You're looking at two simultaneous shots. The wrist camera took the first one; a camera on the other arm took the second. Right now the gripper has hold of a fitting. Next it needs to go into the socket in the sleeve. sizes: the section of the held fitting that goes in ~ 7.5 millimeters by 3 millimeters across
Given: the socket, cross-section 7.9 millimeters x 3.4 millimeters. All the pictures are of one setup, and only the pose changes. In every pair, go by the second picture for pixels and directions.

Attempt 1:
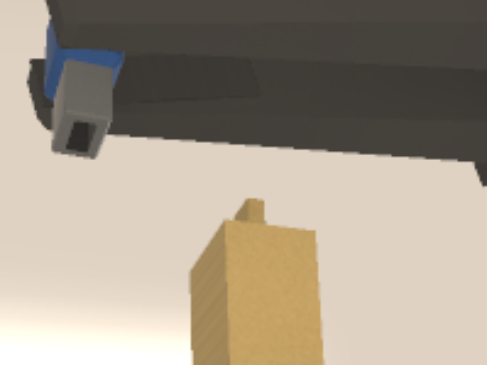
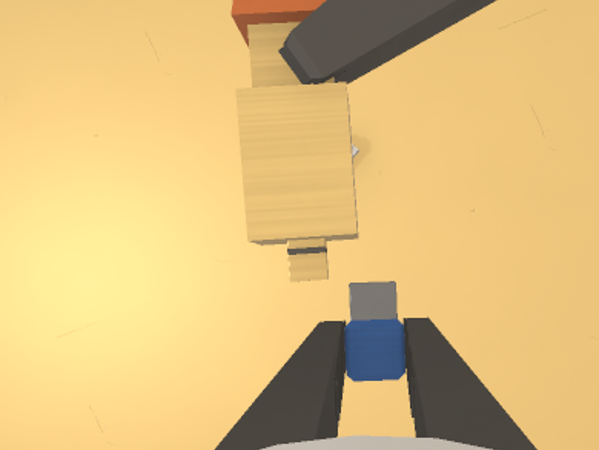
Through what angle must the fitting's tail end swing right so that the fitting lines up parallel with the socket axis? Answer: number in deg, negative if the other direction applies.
2
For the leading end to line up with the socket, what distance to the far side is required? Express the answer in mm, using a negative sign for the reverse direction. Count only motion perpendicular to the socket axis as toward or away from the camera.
30
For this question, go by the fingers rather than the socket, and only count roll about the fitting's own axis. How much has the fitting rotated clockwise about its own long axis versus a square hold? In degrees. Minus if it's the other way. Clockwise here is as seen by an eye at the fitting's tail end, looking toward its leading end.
20
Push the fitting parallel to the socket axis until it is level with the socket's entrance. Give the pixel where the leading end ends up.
(309, 282)
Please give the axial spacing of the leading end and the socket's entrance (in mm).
0 mm

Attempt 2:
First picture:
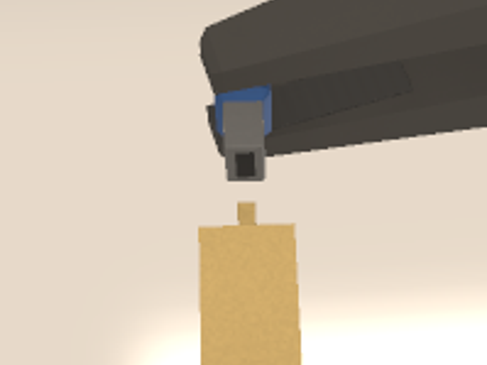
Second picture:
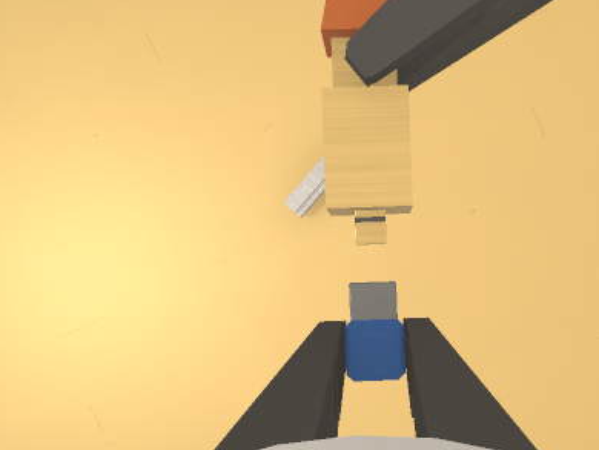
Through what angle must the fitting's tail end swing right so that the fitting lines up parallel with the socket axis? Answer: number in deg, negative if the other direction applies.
0
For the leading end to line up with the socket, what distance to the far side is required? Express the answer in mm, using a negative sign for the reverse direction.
0
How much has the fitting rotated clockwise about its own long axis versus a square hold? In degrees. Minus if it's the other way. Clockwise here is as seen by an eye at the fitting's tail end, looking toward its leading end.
0
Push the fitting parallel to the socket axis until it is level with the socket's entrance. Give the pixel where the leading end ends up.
(372, 282)
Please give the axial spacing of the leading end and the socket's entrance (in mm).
9 mm
